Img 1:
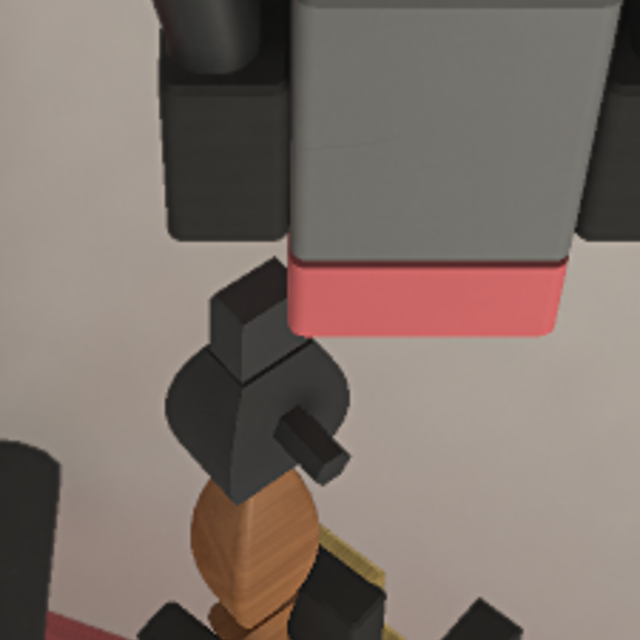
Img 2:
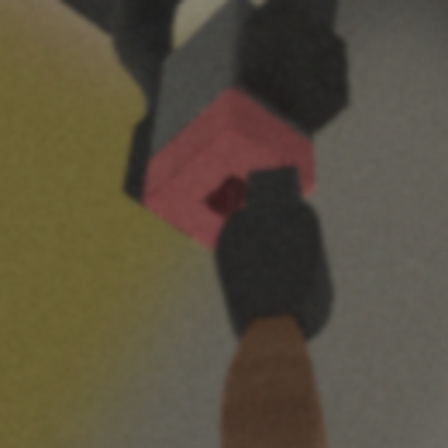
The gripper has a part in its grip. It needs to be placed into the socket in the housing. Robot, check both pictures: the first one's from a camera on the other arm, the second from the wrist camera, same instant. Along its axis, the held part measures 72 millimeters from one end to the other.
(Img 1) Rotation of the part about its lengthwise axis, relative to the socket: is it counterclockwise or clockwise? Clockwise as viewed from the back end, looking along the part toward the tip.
clockwise
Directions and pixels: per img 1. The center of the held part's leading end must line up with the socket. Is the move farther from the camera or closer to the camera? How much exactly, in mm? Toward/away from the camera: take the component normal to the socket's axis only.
closer, 0.9 mm
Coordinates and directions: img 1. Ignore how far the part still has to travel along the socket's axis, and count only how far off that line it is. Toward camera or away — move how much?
0.9 mm toward the camera.
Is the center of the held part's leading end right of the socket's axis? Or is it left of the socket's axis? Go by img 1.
left
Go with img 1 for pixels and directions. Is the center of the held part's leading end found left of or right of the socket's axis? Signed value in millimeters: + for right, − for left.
-12.5
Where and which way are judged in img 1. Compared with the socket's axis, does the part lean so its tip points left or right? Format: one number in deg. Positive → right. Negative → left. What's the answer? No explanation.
1
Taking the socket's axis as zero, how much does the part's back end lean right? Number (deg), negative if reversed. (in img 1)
-1
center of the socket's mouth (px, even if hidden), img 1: x=416, y=247
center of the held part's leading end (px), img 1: x=259, y=289
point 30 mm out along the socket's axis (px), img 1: x=396, y=446
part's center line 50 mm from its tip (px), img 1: x=254, y=574
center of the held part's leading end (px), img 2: x=275, y=178
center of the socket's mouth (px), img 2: x=228, y=196
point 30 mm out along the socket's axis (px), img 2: x=218, y=356
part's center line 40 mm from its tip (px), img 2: x=274, y=417
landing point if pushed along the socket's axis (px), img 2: x=275, y=141
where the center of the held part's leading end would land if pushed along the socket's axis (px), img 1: x=259, y=230
